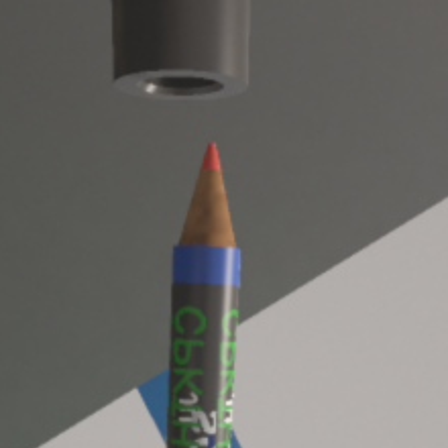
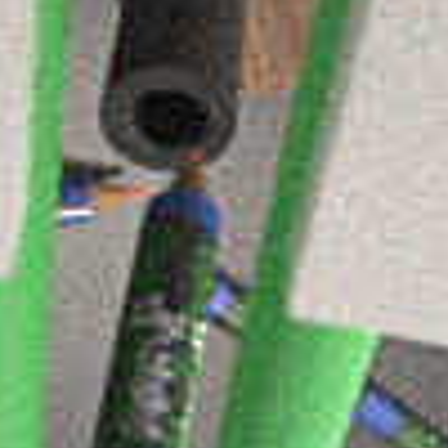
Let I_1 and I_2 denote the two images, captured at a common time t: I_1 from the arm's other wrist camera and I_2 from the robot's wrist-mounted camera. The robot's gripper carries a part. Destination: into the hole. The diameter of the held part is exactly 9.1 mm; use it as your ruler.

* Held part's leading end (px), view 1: x=211, y=143
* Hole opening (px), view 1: x=180, y=86
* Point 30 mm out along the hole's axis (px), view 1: x=181, y=335
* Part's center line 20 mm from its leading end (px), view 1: x=204, y=308
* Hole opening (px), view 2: x=167, y=121
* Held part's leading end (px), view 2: x=195, y=154
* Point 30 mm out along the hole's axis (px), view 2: x=143, y=279
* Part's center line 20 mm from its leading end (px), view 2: x=174, y=259
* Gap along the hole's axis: 6.6 mm
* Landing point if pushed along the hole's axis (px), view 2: x=199, y=123
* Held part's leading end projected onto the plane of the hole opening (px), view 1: x=211, y=85
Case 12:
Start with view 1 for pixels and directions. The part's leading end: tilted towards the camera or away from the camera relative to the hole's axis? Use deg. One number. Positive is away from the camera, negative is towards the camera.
0.1
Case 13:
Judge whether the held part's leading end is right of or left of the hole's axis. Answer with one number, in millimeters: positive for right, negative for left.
3.9
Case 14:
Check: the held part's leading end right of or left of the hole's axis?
Right
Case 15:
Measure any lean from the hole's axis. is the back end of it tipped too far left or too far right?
left
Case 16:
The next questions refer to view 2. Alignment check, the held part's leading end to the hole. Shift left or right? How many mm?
3.9 mm left
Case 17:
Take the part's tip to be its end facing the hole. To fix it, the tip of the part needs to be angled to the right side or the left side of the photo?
It needs to be angled to the left side.
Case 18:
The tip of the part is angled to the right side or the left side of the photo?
It is angled to the right side.
